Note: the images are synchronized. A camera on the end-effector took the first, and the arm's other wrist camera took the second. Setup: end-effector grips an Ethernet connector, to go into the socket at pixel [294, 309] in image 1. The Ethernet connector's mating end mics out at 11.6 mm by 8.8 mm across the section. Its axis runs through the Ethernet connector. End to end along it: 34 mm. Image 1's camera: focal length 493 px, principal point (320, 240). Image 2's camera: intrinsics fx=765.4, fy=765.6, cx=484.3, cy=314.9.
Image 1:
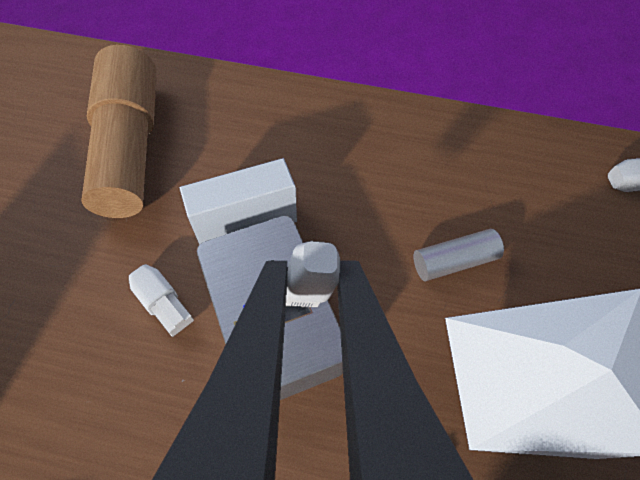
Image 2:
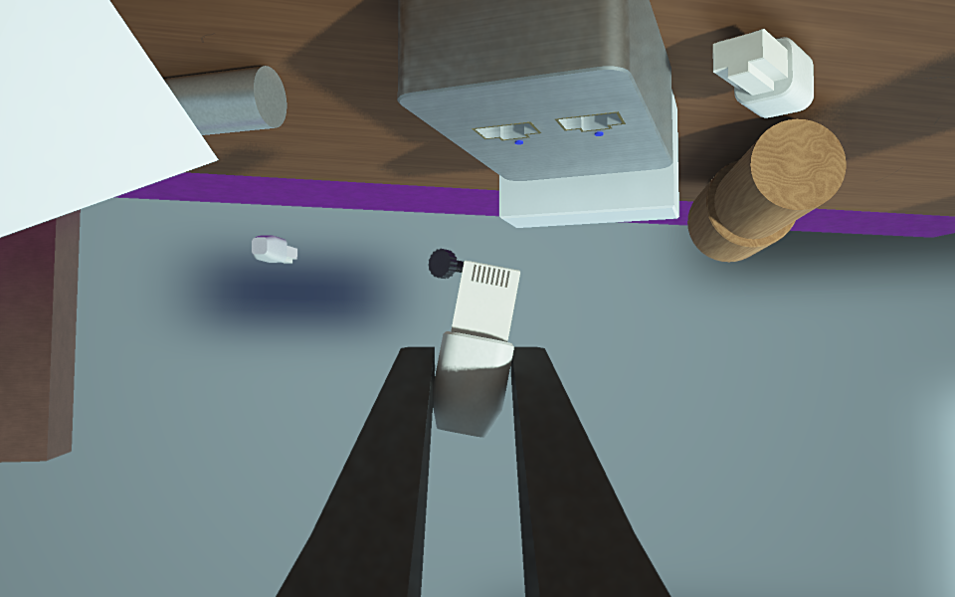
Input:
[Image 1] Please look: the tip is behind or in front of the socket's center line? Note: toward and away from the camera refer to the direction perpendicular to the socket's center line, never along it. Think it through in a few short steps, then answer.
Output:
Image 1: tip at (301, 297), socket at (294, 309)
Image 2: tip at (492, 267), socket at (506, 130)
Let g be the gap along the axis, d the offset away from image 1's camera, and s the offset to the right in image 1
s ≈ 2.9 mm
In image 1 it looks 4.0 mm out along the axis: 0.35 g + 0.94 d - 0.02 s = 4.0
In image 2 it looks 27.6 mm out along the axis: 0.95 g + 0.3 d + 0.01 s = 27.6
Solving: g = 31.3 mm, d = -7.4 mm
Final answer: In front
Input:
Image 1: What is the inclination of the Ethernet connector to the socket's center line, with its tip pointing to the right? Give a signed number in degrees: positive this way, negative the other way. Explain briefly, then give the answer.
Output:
Tip at (301, 297)
30 mm back along its center line: (317, 263)
If it were straight, that would be at (299, 260)
The difference has a component of 18.0 px to the right
At about 3.3 px/mm, that's 18.0 / 3.3 = 5.5 mm
Its tail end leans asin(5.5 / 30) = 11° that way, so its tip points to the left
Final answer: -11
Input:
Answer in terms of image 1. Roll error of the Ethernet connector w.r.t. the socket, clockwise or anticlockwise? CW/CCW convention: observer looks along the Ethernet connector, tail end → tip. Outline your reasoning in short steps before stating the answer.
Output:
Across its tip, its midline runs from (284, 296) to (317, 298)
Matched to the socket, that would run from (285, 302) to (315, 293)
So it's rolled about 21° clockwise
Final answer: Clockwise
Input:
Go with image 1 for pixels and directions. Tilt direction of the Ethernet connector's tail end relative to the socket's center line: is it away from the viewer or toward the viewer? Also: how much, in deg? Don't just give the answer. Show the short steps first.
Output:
Tip at (301, 297)
30 mm back along its center line: (317, 263)
If it were straight, that would be at (299, 260)
The difference has a component of 2.9 px toward the viewer
At about 2.98 px/mm, that's 2.9 / 2.98 = 1.0 mm
Its tail end leans asin(1.0 / 30) = 2° that way, so its tip points away from the viewer
Final answer: Toward, 2 deg
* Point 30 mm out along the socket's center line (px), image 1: (291, 281)
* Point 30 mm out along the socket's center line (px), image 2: (507, 266)
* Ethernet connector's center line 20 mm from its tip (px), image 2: (474, 362)
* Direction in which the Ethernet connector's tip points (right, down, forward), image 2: [0.18, -0.98, 0.09]
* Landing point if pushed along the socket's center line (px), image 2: (492, 120)
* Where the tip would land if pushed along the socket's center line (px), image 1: (302, 325)
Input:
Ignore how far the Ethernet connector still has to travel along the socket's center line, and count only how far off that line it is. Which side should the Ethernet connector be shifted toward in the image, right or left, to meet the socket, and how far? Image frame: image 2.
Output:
Right, 3.2 mm
